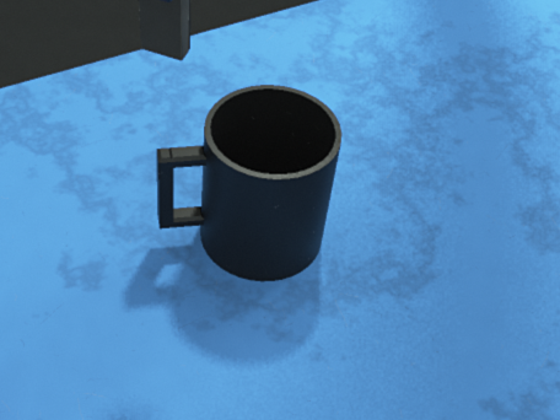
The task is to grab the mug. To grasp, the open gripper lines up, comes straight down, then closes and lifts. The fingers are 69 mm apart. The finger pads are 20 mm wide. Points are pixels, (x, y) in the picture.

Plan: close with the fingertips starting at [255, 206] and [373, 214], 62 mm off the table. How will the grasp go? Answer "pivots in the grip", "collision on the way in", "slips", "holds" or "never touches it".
collision on the way in
